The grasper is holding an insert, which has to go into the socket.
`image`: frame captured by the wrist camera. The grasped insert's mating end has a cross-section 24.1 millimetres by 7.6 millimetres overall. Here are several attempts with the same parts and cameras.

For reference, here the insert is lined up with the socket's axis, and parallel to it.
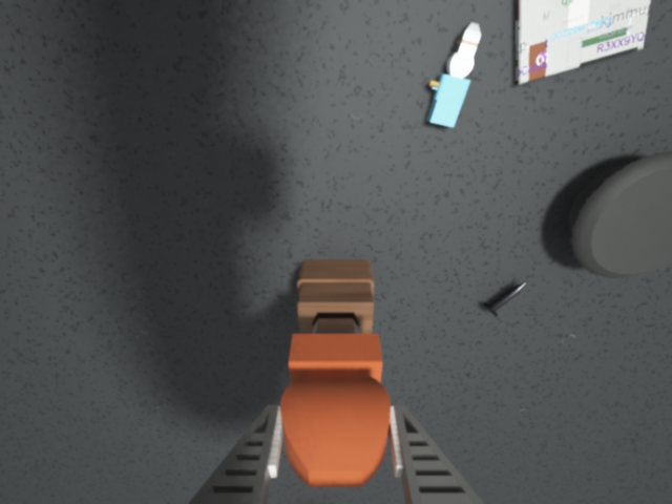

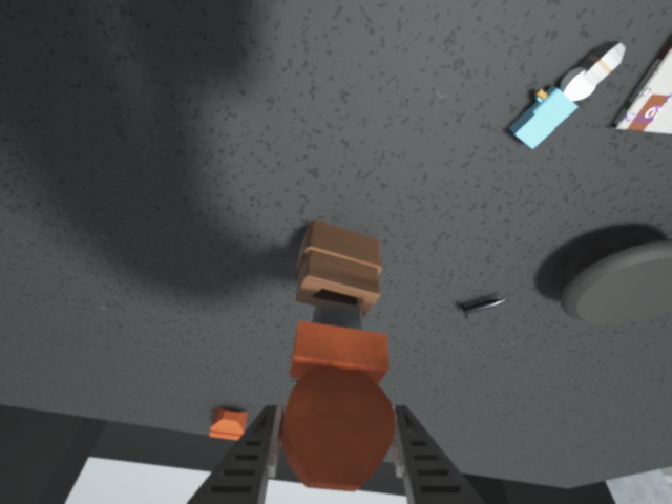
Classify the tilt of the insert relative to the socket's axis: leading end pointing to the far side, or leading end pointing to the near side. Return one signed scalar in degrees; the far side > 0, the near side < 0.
0
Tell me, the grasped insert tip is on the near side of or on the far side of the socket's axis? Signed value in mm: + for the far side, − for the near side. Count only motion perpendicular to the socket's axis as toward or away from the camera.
-1.6
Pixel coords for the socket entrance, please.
(337, 298)
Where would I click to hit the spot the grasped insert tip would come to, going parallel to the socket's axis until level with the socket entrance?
(340, 296)

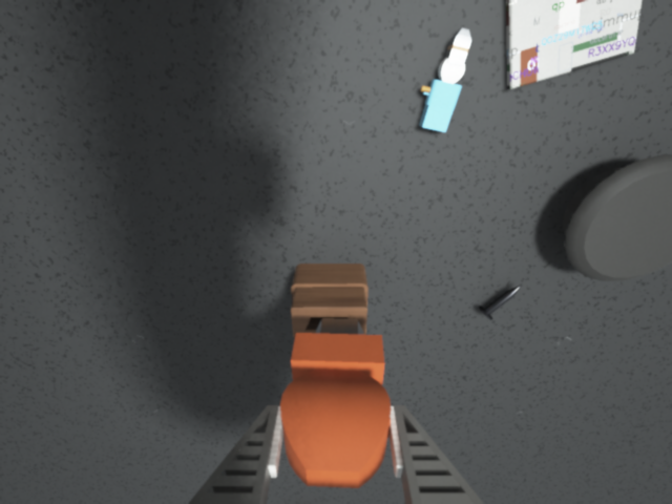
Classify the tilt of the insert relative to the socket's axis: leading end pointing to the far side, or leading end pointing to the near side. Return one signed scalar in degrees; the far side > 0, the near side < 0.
0
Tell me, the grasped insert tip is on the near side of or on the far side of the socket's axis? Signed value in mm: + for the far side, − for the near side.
-2.4
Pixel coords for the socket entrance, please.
(329, 324)
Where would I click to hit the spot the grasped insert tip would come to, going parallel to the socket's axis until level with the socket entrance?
(339, 320)

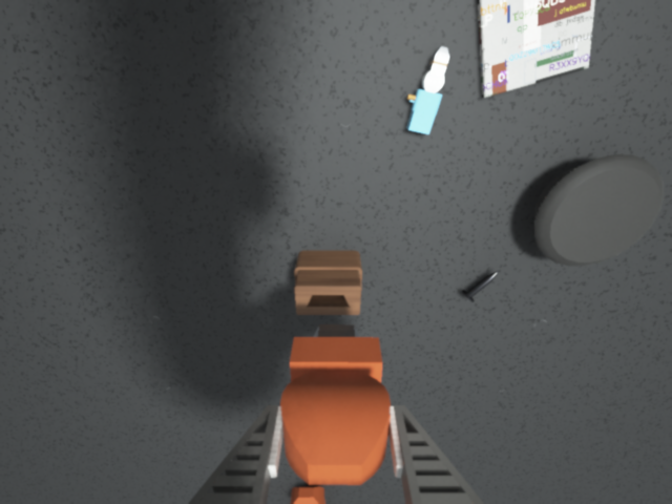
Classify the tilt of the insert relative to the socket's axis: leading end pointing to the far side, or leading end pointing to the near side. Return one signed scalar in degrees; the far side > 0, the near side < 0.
5
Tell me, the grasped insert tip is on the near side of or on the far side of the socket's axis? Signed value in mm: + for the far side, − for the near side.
-2.4
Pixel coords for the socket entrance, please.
(327, 301)
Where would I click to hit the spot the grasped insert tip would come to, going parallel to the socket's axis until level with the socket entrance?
(336, 298)

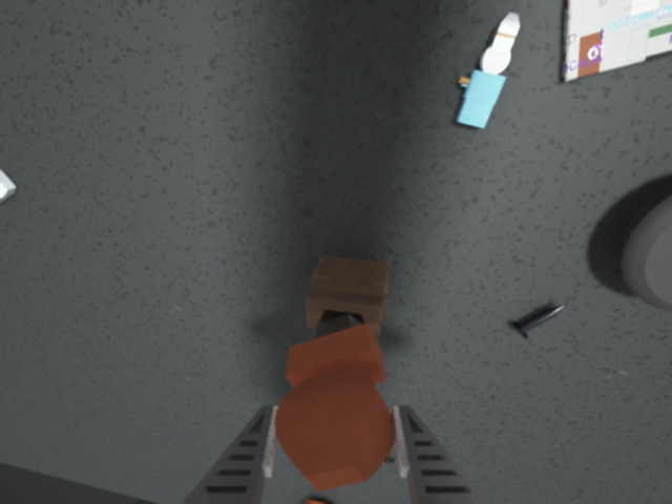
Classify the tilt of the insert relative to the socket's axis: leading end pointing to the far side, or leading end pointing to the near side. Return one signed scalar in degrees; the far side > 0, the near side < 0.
3
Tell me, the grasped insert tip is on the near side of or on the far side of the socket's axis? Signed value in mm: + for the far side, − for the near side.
1.6
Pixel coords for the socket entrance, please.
(342, 318)
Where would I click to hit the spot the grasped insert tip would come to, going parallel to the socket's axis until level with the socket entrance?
(337, 319)

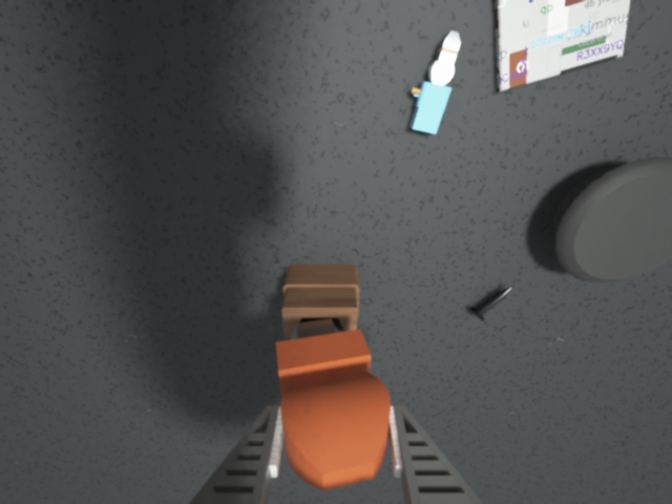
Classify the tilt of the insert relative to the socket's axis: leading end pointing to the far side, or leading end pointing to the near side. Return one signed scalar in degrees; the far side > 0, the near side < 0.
2
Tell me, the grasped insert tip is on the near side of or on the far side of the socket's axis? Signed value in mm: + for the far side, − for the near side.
-1.8
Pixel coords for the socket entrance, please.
(320, 324)
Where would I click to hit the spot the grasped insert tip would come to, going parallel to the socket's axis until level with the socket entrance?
(314, 321)

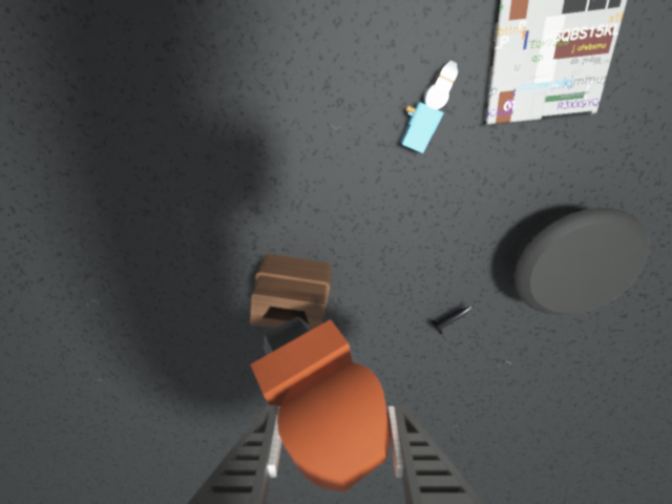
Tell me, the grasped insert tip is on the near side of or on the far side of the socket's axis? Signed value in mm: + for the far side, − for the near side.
-3.9
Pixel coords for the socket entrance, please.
(286, 315)
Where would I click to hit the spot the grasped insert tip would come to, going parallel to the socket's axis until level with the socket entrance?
(288, 309)

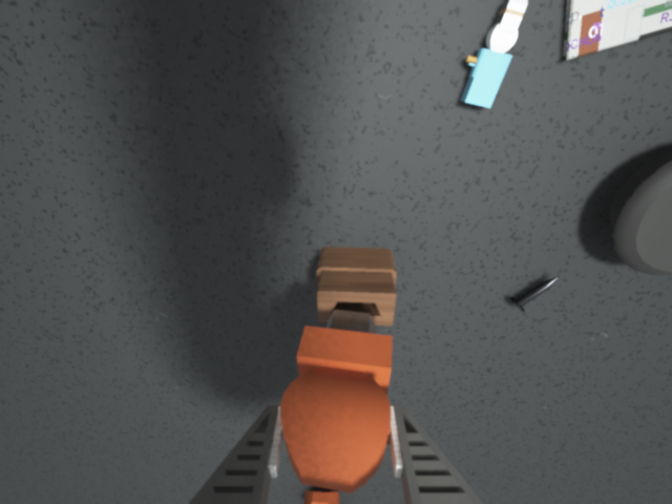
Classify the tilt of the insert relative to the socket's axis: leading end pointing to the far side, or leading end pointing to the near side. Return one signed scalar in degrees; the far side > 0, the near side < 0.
-5
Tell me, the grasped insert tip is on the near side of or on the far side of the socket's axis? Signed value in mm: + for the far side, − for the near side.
1.7
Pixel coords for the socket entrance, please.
(355, 309)
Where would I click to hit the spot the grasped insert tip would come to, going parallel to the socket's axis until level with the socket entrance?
(352, 312)
